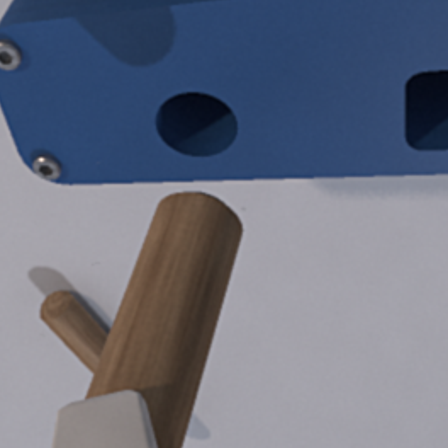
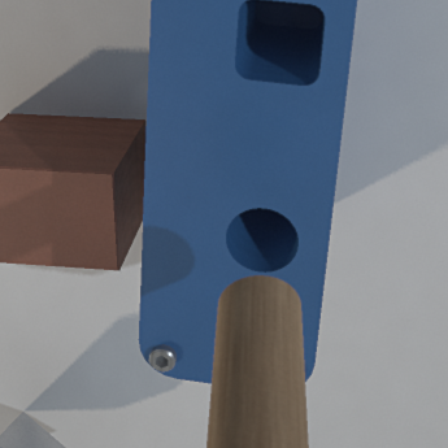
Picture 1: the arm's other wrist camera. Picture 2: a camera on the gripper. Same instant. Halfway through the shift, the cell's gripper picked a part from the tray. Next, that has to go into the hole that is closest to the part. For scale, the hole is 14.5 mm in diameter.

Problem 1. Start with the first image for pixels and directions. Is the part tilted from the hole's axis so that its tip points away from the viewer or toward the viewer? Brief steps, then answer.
Tip at (201, 212)
30 mm back along its center line: (146, 381)
If it were straight, that would be at (171, 372)
The difference has a component of 18.0 px away from the viewer
At about 4.3 px/mm, that's 18.0 / 4.3 = 4.2 mm
Its rear end leans asin(4.2 / 30) = 8° that way, so its tip points toward the viewer
Final answer: Toward
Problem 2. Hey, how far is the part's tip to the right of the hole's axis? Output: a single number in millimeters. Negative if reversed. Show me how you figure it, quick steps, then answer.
Tip at (201, 212), hole at (196, 125)
Gap along the axis ≈ 20.7 mm
Pushed straight in, it lands at (217, 130)
Its miss has a component of 22.0 px to the right
Scale that way ≈ 5.78 px/mm
Offset = 22.0 / 5.78 = 3.8 mm
Final answer: 3.8
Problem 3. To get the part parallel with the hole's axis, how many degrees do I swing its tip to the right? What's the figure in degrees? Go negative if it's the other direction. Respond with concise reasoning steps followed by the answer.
Tip at (201, 212)
30 mm back along its center line: (146, 381)
If it were straight, that would be at (171, 372)
The difference has a component of 22.8 px to the left
At about 7.72 px/mm, that's 22.8 / 7.72 = 3.0 mm
Its rear end leans asin(3.0 / 30) = 6° that way, so its tip points to the right
Final answer: -6
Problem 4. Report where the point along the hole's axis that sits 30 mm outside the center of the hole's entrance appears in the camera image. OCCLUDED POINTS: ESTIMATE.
(168, 248)
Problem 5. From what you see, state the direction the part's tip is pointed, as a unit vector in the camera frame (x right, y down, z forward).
[0.37, -0.71, 0.59]
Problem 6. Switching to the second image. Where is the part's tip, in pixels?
(259, 297)
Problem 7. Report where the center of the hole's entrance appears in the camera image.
(262, 240)
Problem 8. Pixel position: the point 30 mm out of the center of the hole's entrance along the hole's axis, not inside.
(242, 356)
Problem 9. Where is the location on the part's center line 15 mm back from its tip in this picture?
(258, 379)
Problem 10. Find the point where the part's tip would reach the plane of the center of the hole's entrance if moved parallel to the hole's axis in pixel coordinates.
(270, 225)
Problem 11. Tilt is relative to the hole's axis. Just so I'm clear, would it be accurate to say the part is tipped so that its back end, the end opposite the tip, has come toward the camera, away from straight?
No
